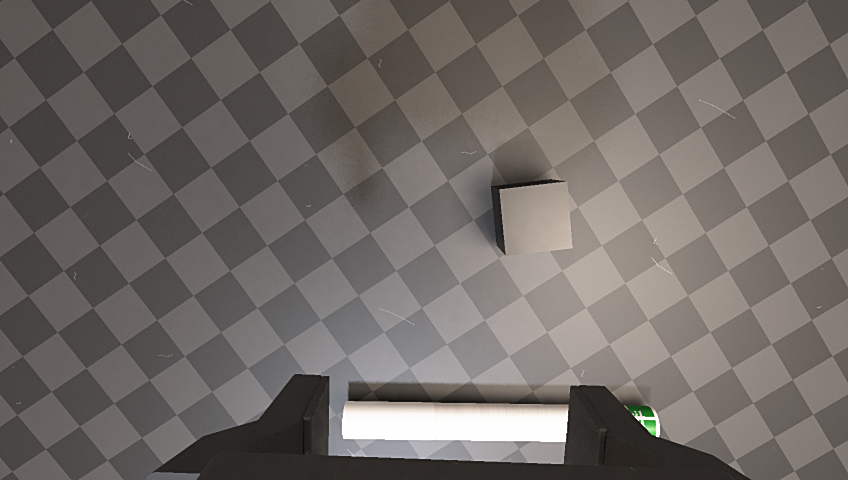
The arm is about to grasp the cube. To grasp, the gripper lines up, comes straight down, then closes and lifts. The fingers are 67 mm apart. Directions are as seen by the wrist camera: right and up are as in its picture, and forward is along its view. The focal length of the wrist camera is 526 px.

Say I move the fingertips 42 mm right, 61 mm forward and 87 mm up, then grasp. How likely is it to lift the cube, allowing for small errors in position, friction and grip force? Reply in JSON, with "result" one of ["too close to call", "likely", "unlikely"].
{"result": "unlikely"}

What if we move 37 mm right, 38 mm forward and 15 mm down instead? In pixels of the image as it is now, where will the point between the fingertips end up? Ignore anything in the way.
(546, 424)

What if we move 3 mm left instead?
(438, 420)
